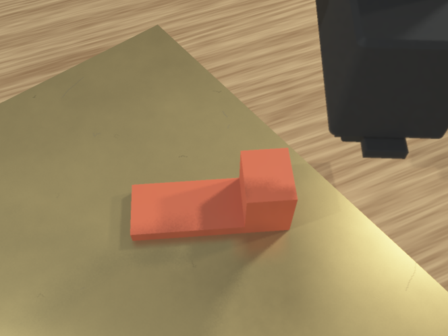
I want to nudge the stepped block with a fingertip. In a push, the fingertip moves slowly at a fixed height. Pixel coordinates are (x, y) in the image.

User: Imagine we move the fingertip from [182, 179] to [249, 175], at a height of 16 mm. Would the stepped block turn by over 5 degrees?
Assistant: Yes
